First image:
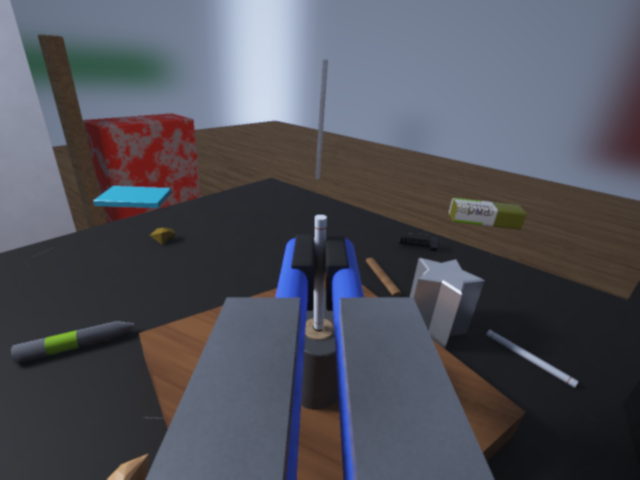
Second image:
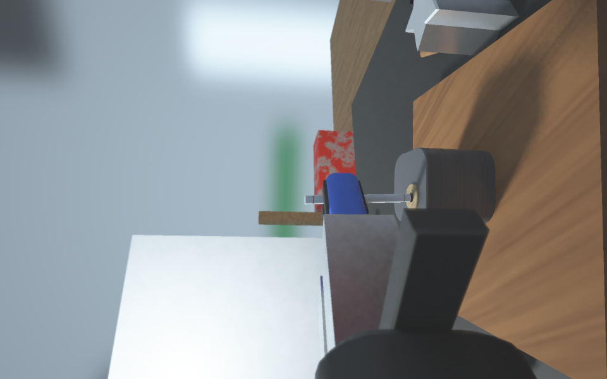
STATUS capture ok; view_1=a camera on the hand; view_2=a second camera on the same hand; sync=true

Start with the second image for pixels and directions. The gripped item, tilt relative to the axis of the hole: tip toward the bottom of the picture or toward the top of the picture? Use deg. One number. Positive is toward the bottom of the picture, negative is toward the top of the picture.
-3

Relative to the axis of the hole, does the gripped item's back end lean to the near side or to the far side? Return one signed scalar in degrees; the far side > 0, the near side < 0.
1
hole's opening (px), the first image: (318, 327)
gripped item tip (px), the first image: (318, 326)
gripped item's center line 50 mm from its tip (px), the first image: (320, 227)
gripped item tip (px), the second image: (409, 197)
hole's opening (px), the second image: (411, 197)
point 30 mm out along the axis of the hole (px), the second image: (354, 195)
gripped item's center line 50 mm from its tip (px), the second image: (313, 199)
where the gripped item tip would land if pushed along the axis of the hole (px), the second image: (411, 197)
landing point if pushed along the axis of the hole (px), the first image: (318, 328)
